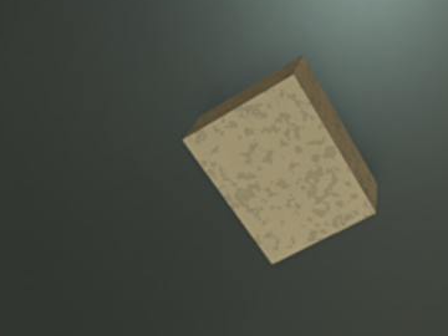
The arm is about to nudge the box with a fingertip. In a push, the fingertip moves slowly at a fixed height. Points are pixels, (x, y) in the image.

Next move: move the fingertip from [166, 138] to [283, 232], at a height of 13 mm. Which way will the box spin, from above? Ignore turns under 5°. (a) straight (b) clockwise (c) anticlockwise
c
